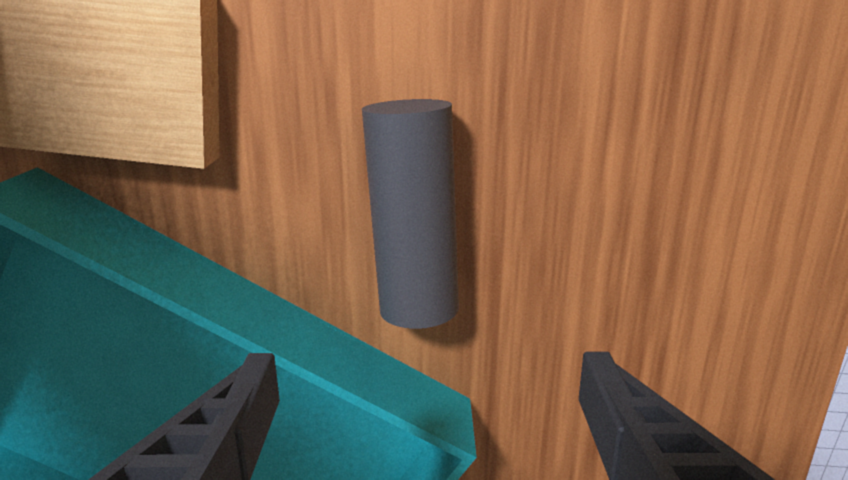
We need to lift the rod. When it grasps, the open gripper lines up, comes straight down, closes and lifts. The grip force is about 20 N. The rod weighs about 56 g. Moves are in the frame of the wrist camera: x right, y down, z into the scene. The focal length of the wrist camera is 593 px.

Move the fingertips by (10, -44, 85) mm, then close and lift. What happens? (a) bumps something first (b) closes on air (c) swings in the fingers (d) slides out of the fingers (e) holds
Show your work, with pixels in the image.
Open fingertips: (361, 204) and (547, 203)
Their height above the table: 16 mm
Way in: clear.
The fingers overlap it by 16 mm from their tips.
Width at the pads: 30 mm
Once gripped, the pads press on it head-on.
Weight: about 56 g
Center of mass: (413, 213), 4 mm horizontally from the middle of where it's gripped
The pads can hold that.
Answer: e

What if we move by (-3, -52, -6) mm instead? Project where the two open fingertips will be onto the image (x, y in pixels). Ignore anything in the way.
(255, 144) and (571, 142)

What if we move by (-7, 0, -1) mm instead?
(243, 378) and (549, 377)

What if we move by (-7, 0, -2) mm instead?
(243, 377) and (549, 376)

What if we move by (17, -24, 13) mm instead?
(358, 268) and (634, 266)

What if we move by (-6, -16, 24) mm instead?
(279, 296) and (535, 294)

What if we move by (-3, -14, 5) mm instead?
(271, 313) and (562, 312)

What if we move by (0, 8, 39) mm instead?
(310, 372) and (545, 371)

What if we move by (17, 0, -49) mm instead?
(312, 454) and (785, 452)
